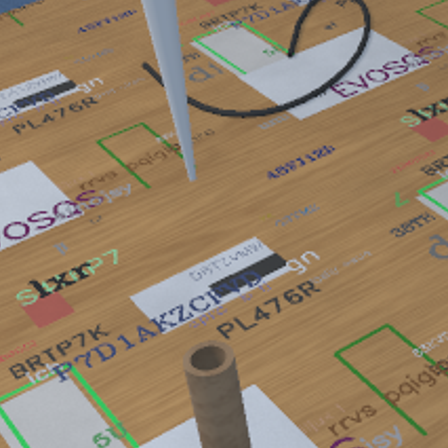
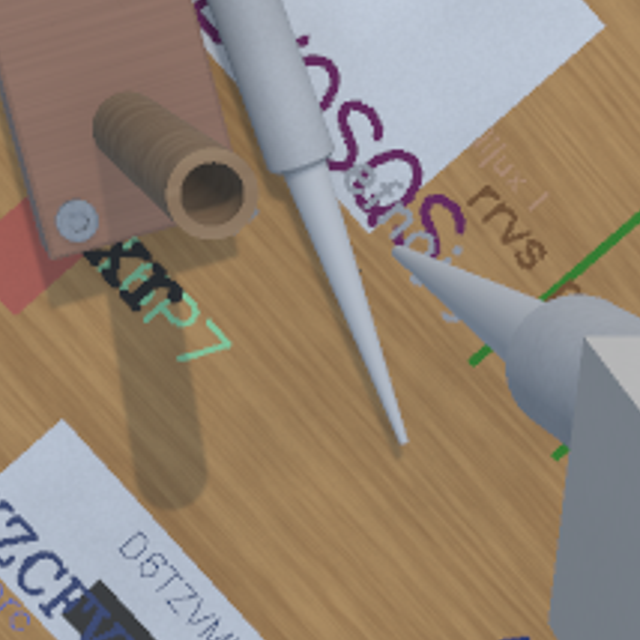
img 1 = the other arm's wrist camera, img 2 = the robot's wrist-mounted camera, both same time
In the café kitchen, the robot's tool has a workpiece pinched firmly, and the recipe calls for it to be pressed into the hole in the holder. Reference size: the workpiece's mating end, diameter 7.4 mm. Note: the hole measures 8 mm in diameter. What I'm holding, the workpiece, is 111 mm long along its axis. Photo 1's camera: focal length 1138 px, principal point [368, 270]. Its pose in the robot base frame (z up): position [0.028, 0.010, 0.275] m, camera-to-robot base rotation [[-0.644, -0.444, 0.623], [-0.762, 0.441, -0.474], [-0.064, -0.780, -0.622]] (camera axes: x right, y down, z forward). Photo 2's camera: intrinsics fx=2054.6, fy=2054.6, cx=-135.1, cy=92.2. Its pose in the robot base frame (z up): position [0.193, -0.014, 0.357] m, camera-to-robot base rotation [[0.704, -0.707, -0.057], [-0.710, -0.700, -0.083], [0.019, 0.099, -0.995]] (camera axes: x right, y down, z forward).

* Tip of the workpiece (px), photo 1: [192, 178]
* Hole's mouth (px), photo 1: [208, 358]
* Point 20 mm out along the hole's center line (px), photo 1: [194, 288]
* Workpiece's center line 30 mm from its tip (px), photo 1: [167, 49]
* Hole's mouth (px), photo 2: [212, 194]
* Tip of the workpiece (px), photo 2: [398, 252]
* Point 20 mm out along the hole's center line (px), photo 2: [244, 219]
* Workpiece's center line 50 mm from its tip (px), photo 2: [569, 360]
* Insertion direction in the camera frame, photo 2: [-0.02, -0.10, 0.99]
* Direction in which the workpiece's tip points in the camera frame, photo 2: [-0.02, -0.10, 0.99]
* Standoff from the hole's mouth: 39.4 mm
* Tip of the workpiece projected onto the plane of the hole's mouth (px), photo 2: [311, 196]
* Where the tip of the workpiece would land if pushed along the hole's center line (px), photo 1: [220, 321]
